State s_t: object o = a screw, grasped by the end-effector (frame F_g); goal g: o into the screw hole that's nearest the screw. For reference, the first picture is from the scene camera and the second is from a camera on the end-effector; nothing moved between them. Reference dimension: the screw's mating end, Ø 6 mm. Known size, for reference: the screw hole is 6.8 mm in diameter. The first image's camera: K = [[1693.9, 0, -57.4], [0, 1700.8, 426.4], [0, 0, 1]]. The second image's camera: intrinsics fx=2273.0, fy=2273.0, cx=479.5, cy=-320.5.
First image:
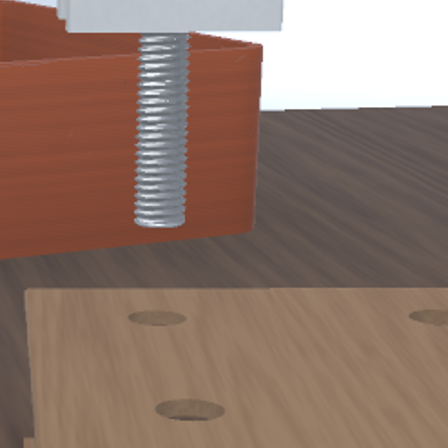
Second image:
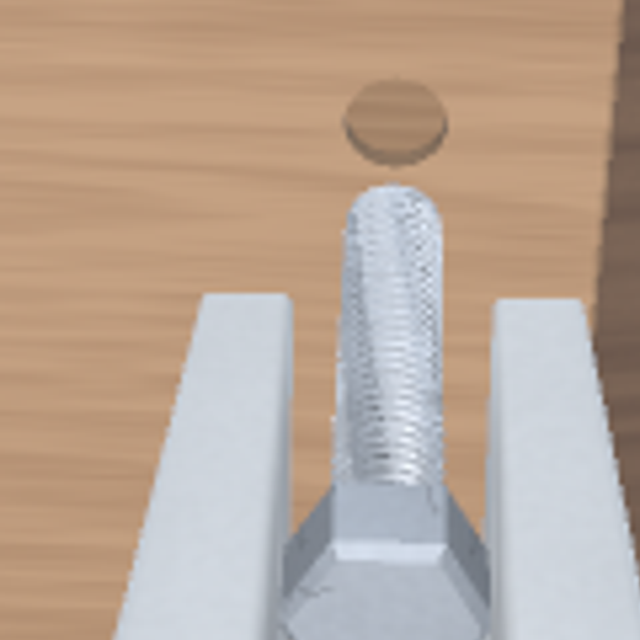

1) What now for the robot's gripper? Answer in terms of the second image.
It's lined up and straight, so slide it straight in.
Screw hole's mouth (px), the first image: [157, 318]
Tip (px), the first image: [159, 222]
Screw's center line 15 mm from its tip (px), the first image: [163, 90]
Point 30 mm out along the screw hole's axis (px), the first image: [165, 56]
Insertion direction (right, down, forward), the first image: [0.01, 0.95, 0.32]
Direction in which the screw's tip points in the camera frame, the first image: [0.01, 0.95, 0.32]
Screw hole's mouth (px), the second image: [396, 123]
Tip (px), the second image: [393, 223]
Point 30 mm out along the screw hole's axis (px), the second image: [388, 431]
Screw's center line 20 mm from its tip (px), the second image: [388, 444]
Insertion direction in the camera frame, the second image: [-0.02, -0.37, 0.93]
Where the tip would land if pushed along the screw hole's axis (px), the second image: [395, 121]
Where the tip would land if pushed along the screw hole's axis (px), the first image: [156, 318]
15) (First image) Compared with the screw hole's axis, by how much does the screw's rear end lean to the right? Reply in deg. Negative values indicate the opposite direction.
-0.3
